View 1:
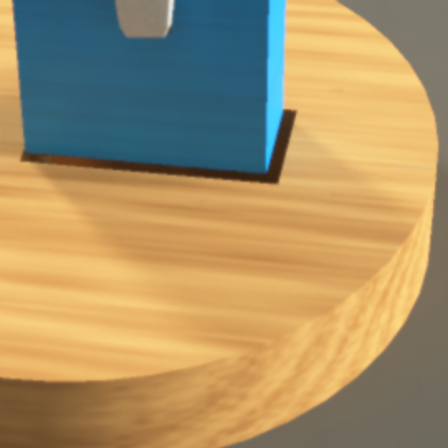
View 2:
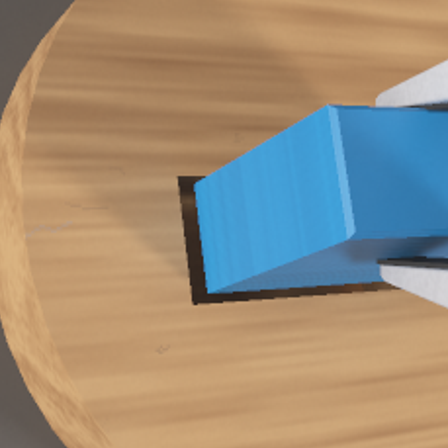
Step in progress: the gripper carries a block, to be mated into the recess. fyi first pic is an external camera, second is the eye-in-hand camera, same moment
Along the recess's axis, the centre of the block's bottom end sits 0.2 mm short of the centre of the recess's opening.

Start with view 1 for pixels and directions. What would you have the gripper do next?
It's lined up and straight, so push it straight in.

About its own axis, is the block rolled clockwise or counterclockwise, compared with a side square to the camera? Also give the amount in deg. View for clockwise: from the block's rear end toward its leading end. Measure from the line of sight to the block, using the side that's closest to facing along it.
13 degrees clockwise

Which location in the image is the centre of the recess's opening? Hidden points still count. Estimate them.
[158, 135]

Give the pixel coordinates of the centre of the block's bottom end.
[153, 134]

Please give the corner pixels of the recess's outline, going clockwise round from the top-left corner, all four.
[46, 90], [297, 110], [278, 184], [19, 161]

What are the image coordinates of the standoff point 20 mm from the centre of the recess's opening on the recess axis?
[155, 32]

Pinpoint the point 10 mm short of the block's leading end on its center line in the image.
[152, 84]

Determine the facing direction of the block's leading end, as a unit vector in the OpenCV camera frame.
[0.12, 0.68, 0.73]

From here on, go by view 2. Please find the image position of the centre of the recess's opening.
[307, 235]

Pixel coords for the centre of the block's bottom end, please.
[311, 234]

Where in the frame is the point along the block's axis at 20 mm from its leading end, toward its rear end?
[384, 204]

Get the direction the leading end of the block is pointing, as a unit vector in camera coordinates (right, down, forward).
[-0.52, 0.24, 0.82]

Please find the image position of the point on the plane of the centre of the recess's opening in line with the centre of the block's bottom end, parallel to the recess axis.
[311, 235]

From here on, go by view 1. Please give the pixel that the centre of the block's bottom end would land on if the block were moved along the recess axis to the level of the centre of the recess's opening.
[153, 135]
